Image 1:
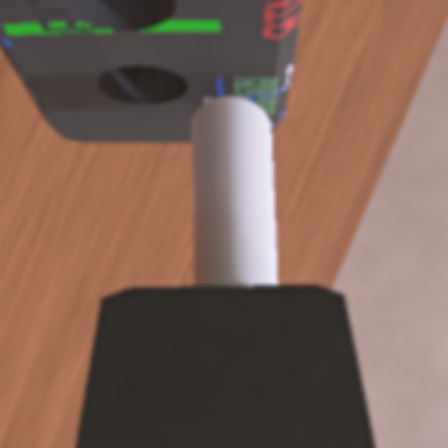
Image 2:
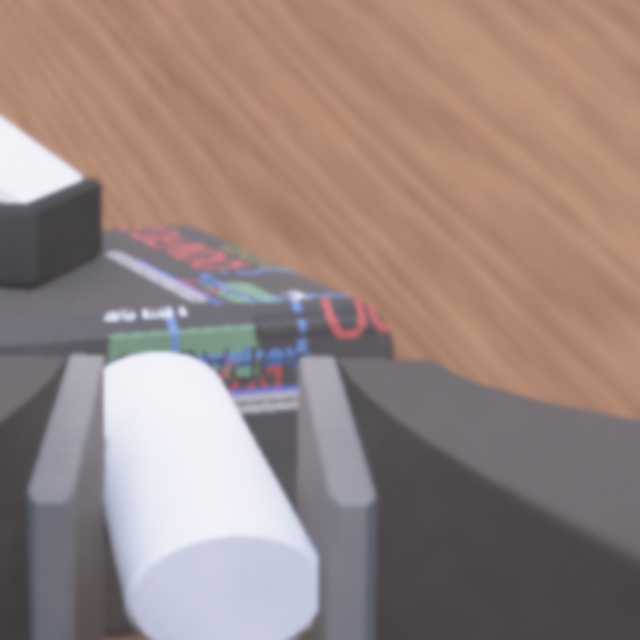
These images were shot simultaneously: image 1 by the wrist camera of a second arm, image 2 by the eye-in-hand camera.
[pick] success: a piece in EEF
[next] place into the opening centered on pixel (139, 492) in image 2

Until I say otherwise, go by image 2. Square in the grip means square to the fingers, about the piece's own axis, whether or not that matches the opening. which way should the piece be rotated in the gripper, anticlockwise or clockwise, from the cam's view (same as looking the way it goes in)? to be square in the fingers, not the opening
clockwise
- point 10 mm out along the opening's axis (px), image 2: (190, 534)
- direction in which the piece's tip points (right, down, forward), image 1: [-0.02, -0.98, 0.21]
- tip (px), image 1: (230, 125)
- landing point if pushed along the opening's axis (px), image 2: (134, 387)
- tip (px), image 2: (152, 400)
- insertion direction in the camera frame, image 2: [-0.35, -0.16, 0.92]
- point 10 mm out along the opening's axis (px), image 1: (139, 198)
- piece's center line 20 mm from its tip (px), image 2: (180, 472)

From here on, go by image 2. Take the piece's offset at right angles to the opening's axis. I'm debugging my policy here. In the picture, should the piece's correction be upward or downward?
Downward

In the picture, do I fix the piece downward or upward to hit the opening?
Fix it downward in the picture.
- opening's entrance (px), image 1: (142, 86)

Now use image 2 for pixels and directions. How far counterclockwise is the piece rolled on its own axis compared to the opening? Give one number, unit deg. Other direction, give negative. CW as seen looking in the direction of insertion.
5

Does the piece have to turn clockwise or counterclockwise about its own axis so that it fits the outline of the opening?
clockwise

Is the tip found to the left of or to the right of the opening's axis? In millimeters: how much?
0 mm

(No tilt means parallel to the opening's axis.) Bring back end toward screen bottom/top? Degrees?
Toward screen bottom, 2°

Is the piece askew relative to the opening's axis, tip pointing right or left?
right
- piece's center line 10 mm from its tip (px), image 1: (233, 230)
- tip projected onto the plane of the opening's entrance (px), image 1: (231, 84)
